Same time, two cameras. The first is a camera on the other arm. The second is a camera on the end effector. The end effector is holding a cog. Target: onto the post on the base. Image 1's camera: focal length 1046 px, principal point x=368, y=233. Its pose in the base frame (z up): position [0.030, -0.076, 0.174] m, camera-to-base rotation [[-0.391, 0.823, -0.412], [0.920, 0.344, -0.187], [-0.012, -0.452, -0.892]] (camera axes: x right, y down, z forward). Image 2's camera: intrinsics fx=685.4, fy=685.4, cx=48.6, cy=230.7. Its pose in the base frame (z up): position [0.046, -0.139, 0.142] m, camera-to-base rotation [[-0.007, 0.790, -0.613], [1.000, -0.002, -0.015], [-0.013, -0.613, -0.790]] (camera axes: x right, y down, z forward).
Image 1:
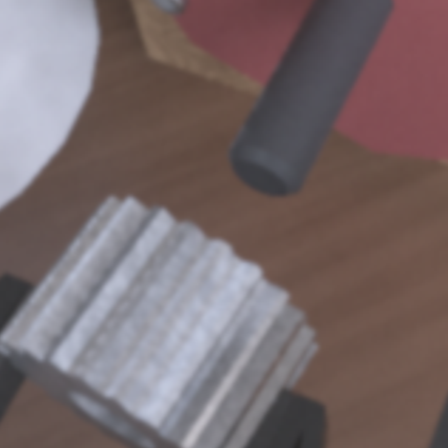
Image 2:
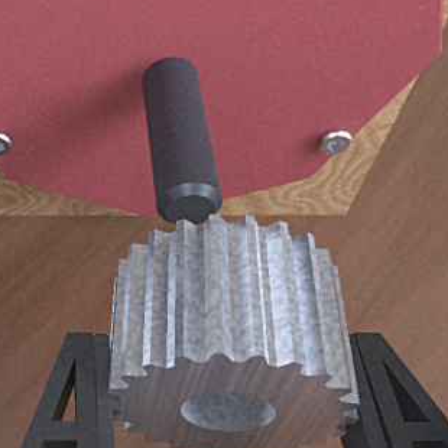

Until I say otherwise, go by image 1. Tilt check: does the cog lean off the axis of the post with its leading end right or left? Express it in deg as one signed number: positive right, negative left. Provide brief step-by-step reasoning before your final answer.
Leading end at x=208, y=280
20 mm back along its center line: x=110, y=420
If it were straight, that would be at x=128, y=429
The difference has a component of 19.4 px left
At about 8.85 px/mm, that's 19.4 / 8.85 = 2.2 mm
Its back end leans asin(2.2 / 20) = 6° that way, so its leading end points right
Answer: 6
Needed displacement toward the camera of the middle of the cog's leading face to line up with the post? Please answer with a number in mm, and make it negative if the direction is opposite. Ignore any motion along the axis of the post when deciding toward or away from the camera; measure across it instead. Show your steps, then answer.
Image 1: leading end at x=208, y=280, post at x=260, y=179
Image 2: leading end at x=222, y=282, post at x=190, y=211
Let g be the gap along the axis, d the offset away from image 1's camera, and s the offset to the right in image 1
s ≈ 0.3 mm
In image 1 it looks 13.8 mm out along the axis: 0.91 g + 0.41 d = 13.8
In image 2 it looks 3.0 mm across the axis (right is positive): -0.54 d + 0.84 s = 3.0
Solving: g = 17.5 mm, d = -5.1 mm
Answer: -5.1
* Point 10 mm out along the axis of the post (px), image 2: x=197, y=260
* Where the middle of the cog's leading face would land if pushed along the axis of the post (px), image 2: x=206, y=192
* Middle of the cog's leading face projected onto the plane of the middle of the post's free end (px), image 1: x=269, y=165
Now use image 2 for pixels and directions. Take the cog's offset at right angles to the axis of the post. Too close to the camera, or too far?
Too close.
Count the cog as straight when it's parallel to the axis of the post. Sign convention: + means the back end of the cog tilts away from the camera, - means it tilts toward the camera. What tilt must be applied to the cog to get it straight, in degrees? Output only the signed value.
+2
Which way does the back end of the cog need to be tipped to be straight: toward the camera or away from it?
The back end needs to be tipped away from the camera.
